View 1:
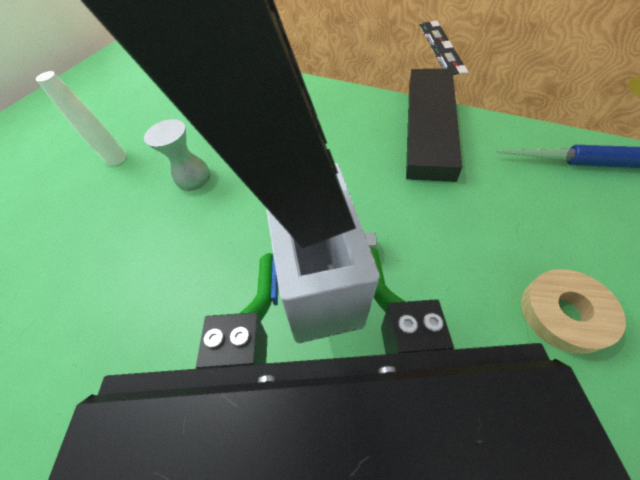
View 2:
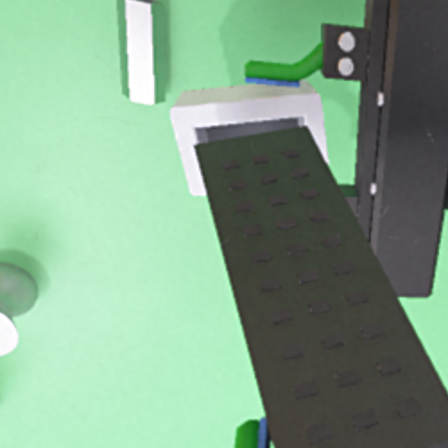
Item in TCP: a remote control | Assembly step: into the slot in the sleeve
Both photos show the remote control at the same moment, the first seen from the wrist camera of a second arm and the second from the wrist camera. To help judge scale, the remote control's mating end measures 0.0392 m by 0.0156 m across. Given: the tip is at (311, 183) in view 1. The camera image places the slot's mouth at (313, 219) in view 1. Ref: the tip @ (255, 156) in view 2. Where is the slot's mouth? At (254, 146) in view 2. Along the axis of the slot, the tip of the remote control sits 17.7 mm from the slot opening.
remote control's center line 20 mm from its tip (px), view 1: (286, 136)
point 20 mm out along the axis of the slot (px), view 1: (310, 177)
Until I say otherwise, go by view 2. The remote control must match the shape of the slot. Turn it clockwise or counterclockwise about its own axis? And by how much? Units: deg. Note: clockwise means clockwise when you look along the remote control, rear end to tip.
1° clockwise
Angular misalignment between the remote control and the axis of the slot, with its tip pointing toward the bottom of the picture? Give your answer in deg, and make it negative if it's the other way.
-16
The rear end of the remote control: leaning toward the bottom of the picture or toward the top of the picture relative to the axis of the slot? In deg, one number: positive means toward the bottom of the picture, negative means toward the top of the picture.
16
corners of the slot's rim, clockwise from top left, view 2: (194, 127), (304, 116), (310, 163), (206, 175)
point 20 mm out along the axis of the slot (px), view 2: (255, 158)
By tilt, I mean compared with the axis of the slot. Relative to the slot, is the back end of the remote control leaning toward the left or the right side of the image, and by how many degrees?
Toward the right side, 8 degrees
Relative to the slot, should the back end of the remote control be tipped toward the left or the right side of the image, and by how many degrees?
Toward the left side, 8 degrees
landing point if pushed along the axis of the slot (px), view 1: (314, 219)
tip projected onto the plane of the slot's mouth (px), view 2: (254, 145)
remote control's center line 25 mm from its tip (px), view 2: (270, 195)
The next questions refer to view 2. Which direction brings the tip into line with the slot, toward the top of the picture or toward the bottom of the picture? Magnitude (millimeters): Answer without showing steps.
0.2 mm down
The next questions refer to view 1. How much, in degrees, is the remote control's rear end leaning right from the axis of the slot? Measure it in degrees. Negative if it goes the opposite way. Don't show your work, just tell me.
-15
